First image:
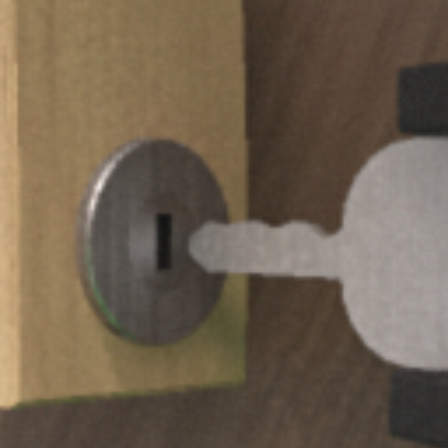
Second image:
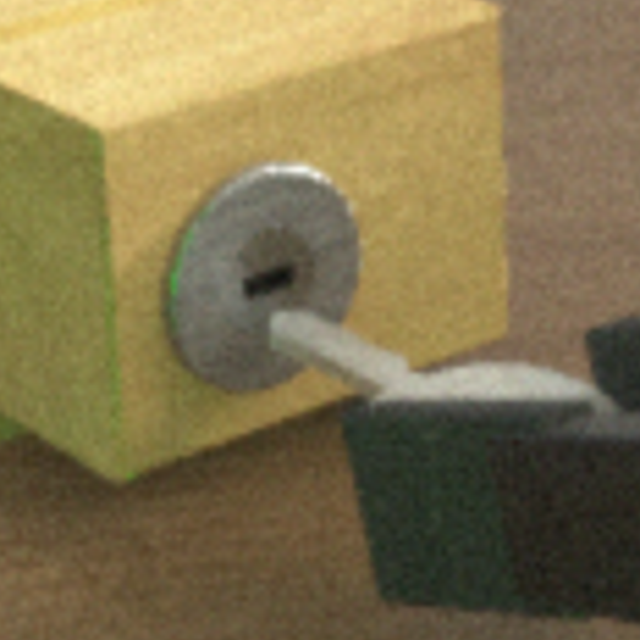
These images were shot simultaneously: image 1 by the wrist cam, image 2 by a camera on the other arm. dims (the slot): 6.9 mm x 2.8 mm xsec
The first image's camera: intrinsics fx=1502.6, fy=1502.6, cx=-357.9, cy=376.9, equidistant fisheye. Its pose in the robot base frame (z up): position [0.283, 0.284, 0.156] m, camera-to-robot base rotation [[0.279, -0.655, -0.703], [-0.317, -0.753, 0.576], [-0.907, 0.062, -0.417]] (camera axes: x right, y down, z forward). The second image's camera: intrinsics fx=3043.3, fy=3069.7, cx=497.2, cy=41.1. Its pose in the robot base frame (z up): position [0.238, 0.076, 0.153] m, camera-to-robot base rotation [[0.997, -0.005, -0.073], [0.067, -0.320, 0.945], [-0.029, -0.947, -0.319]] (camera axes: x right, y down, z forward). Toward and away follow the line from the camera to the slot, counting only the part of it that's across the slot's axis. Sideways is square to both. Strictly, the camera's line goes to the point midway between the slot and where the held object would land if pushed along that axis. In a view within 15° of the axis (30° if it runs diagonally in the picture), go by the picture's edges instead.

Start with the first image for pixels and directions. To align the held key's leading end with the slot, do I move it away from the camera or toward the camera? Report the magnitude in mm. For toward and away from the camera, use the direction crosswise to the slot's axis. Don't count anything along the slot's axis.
Toward, 4.1 mm

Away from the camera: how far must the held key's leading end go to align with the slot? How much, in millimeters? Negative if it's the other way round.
-4.1
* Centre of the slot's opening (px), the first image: x=164, y=242
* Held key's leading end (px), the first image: x=195, y=244
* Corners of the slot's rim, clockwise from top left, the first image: x=155, y=213, x=171, y=213, x=171, y=270, x=156, y=270
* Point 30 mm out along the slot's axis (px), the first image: x=355, y=248
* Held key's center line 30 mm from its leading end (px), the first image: x=387, y=252
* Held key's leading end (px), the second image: x=276, y=321
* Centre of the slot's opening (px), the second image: x=269, y=281
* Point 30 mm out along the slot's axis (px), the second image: x=444, y=366
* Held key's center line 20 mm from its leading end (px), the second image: x=390, y=378
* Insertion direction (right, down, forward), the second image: [-0.64, -0.23, 0.73]
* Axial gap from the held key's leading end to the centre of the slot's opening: 1.4 mm
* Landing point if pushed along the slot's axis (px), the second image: x=269, y=317
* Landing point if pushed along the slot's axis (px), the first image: x=187, y=244
